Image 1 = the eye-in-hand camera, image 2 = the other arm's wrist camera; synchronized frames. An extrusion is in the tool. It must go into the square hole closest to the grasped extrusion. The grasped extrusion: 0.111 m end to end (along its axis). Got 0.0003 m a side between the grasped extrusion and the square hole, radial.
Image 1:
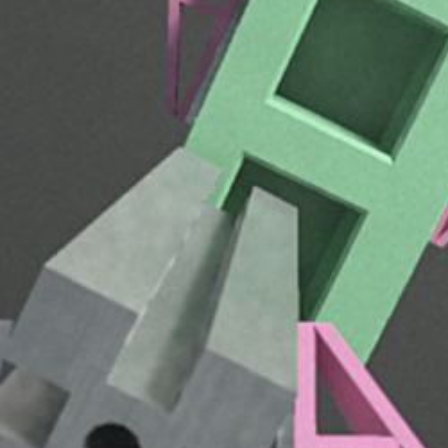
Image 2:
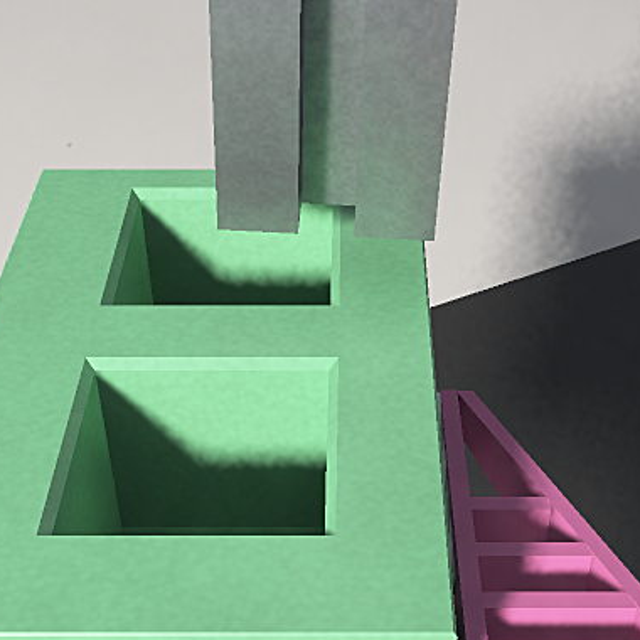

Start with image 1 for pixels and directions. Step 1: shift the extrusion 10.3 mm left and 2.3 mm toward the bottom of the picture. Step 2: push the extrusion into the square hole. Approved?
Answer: No. That move goes the wrong way. Move the extrusion 10.3 mm right and 2.3 mm toward the bottom of the picture. Then guide it straight in.

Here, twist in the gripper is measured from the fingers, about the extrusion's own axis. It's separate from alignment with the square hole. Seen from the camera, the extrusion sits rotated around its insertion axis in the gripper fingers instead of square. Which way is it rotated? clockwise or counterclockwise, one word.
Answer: clockwise
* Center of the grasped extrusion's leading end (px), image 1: (209, 236)
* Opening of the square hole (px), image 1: (275, 244)
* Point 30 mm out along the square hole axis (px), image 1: (279, 282)
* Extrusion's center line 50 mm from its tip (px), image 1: (182, 295)
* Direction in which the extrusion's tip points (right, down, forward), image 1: [0.01, -0.27, 0.96]
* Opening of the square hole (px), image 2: (228, 243)
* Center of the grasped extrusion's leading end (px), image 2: (331, 181)
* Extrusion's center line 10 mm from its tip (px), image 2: (334, 85)
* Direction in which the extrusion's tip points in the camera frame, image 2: [-0.04, 0.75, 0.66]
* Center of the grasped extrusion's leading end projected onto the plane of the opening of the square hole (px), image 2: (331, 230)
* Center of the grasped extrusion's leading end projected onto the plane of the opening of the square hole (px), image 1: (210, 230)

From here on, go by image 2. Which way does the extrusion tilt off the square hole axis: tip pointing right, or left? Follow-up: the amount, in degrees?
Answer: Left, 2°

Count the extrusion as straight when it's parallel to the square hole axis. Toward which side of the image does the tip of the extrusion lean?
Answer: Left
